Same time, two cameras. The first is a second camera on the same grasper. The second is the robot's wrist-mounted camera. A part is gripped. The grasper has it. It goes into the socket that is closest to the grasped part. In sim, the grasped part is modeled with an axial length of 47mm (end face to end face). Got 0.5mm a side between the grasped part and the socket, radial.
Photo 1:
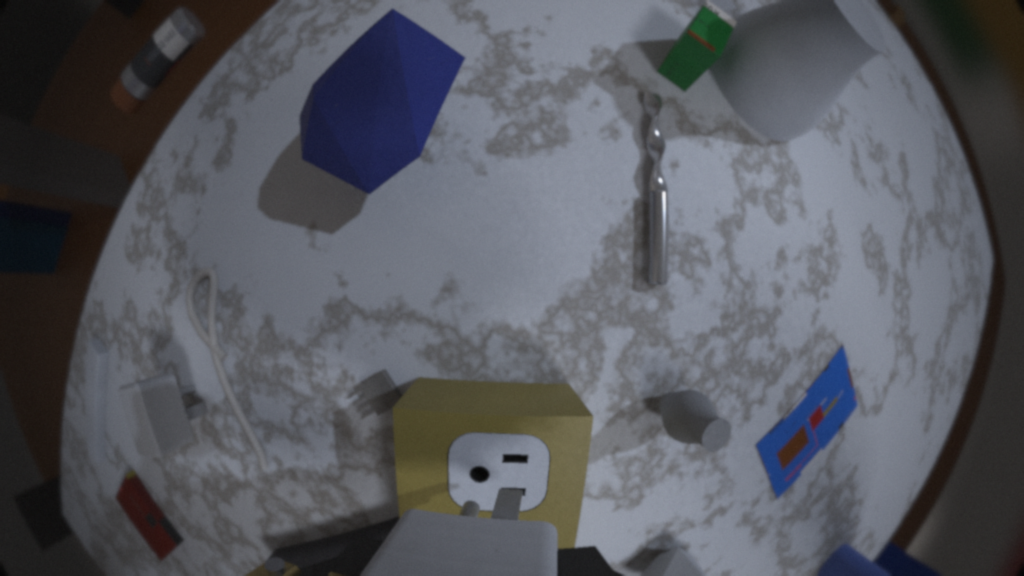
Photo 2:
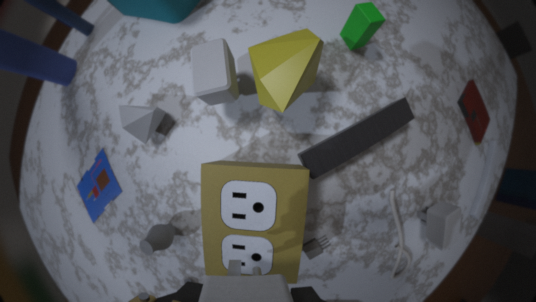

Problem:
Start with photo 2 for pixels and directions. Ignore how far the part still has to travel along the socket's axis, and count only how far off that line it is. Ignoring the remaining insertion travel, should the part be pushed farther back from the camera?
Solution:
Yes.
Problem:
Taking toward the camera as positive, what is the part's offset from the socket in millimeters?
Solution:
2 mm
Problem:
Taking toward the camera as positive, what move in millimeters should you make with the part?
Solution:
-2 mm
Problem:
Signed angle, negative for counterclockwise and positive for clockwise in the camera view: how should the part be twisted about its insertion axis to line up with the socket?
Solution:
3°
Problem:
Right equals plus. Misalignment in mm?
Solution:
1 mm
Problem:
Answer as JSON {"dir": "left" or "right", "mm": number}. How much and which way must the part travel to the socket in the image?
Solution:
{"dir": "left", "mm": 1}
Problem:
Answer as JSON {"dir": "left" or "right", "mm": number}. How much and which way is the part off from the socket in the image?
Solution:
{"dir": "right", "mm": 1}
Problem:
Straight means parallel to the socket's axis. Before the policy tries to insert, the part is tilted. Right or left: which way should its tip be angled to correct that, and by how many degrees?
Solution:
Right, 9 degrees
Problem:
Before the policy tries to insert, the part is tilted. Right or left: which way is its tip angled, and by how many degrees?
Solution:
Left, 9 degrees
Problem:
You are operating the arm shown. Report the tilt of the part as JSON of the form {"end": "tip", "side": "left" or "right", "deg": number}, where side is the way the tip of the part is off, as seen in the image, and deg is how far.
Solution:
{"end": "tip", "side": "left", "deg": 9}
